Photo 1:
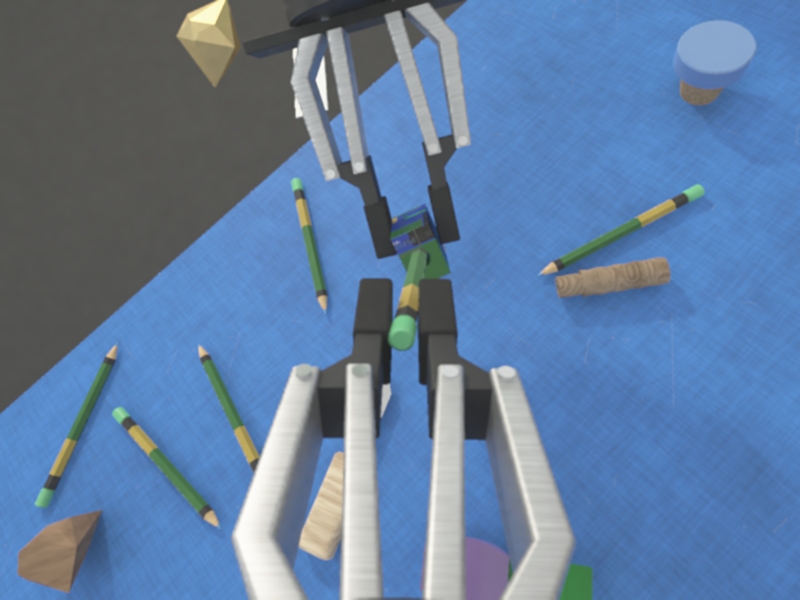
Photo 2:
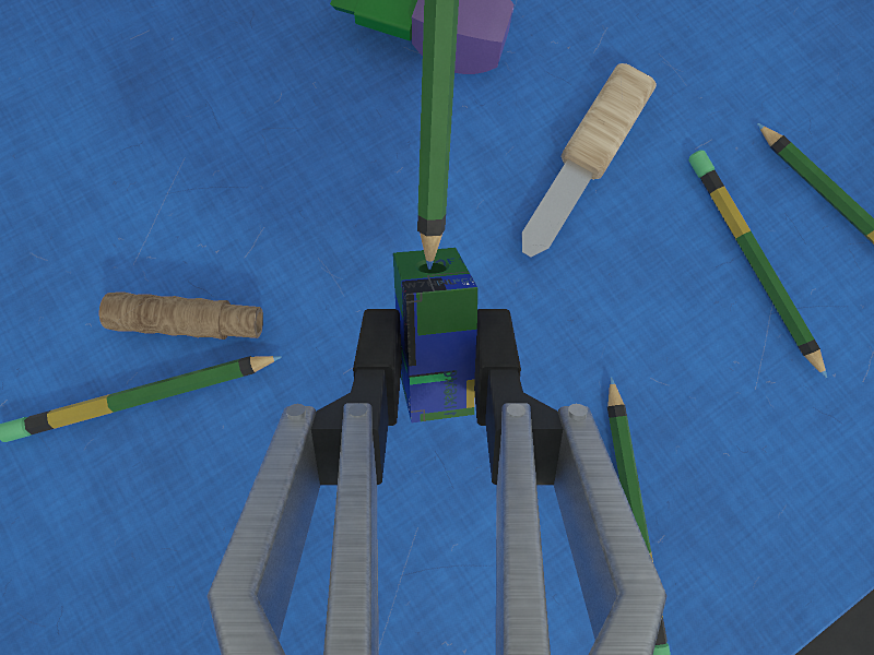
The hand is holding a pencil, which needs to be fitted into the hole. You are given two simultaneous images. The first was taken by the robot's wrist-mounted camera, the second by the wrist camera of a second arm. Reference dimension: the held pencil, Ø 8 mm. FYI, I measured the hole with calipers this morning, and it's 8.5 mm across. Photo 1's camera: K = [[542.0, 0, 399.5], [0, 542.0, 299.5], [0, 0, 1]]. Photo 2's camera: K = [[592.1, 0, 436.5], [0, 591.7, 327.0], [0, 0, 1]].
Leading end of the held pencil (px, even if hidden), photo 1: x=420, y=249
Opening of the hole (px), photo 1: x=422, y=260
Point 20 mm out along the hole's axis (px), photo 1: x=423, y=272
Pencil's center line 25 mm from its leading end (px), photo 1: x=418, y=262
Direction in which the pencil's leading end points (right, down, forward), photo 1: [0.09, -0.32, 0.94]
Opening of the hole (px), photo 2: x=432, y=266
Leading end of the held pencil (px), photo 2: x=429, y=268
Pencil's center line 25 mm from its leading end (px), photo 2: x=433, y=187
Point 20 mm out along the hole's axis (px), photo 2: x=431, y=202
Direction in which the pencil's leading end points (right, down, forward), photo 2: [-0.05, 0.82, 0.58]
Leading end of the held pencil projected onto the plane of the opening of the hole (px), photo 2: x=429, y=274
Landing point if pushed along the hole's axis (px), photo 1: x=420, y=248
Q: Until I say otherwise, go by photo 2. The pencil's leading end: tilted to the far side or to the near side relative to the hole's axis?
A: Far side
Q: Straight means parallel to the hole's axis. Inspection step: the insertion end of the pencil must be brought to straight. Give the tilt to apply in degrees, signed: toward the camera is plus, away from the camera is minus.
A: 4°
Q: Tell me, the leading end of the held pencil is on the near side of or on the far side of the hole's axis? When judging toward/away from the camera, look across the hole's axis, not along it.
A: Near side
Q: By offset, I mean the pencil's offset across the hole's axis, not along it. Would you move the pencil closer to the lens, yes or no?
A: No
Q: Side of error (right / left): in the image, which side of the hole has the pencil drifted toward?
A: Left
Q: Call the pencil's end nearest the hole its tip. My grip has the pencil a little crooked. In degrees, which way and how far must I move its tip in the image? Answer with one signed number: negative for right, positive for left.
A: -3°
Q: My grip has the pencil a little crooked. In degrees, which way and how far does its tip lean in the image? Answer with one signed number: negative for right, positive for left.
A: 3°
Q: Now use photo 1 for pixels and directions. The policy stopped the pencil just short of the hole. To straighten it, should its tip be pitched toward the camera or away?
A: Its tip should be pitched toward the camera.
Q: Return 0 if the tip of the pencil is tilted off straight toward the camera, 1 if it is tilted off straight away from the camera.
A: 1
